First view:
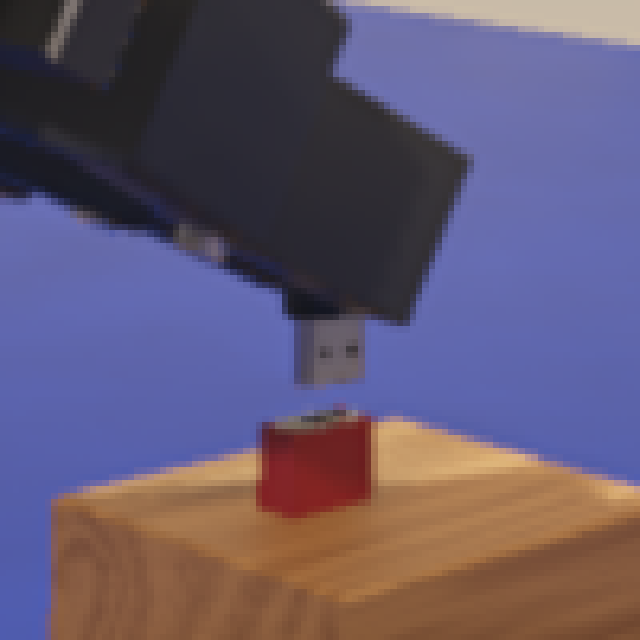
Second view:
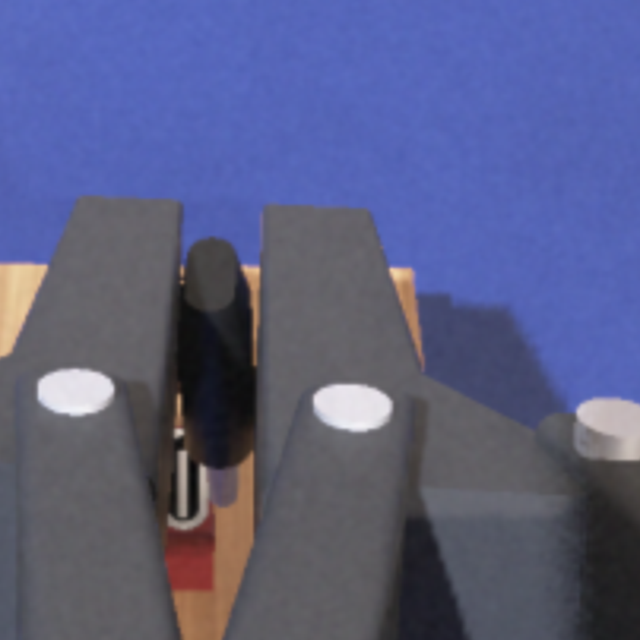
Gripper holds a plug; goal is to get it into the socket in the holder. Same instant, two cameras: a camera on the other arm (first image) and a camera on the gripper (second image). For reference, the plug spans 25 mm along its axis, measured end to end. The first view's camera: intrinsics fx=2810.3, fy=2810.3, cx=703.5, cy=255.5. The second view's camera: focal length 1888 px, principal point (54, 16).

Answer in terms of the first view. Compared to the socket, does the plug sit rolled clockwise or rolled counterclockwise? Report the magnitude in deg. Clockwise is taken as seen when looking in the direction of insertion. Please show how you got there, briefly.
Across its lower end, its midline runs from (298, 387) to (360, 377)
Matched to the socket, that would run from (299, 387) to (358, 377)
So it's rolled about 3° clockwise
Answer: clockwise, 3°

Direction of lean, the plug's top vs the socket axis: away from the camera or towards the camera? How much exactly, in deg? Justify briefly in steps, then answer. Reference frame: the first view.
If it were straight, the plug would be seen about 76° from end-on
It's seen about 79° from end-on
Its top leans 79 - 76 = 3° away from the camera, so its lower end points towards the camera
Answer: away, 3°

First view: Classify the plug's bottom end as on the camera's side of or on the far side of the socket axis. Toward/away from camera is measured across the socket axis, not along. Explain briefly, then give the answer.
The first view: lower end at (329, 382), socket at (318, 418)
The second view: lower end at (224, 466), socket at (183, 478)
Let g be the gap along the axis, d the offset away from the first view's camera, and s the offset to the right in the first view
s ≈ 1.0 mm
In the first view it looks 3.7 mm out along the axis: 0.97 g + 0.26 d = 3.7
In the second view it looks 3.4 mm across the axis (right is positive): -0.72 d + 0.69 s = 3.4
Solving: g = 4.8 mm, d = -3.8 mm
Answer: camera's side

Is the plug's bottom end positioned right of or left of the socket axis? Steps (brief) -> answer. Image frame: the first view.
Lower end at (329, 382), socket at (318, 418)
Gap along the axis ≈ 4.8 mm
Pushed straight in, it lands at (327, 428)
Its miss has a component of 10.2 px right
Scale that way ≈ 9.96 px/mm
Offset = 10.2 / 9.96 = 1.0 mm
Answer: right
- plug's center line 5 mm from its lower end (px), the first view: (330, 333)
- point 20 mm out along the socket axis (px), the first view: (324, 226)
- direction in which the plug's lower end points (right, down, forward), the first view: [-0.03, 0.99, 0.14]
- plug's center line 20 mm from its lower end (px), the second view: (213, 313)
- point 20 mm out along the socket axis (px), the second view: (184, 337)
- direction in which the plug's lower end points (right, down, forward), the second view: [0.10, 0.74, 0.66]
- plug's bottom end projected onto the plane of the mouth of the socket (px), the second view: (223, 497)
